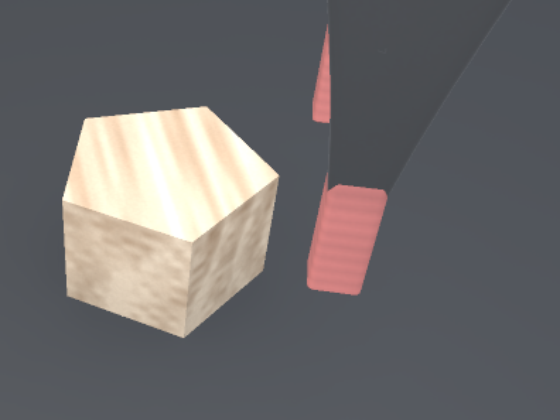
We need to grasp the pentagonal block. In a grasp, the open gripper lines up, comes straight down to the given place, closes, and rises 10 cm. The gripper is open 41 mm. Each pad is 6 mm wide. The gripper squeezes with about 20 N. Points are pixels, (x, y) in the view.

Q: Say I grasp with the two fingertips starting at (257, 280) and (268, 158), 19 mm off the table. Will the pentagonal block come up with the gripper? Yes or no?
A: No
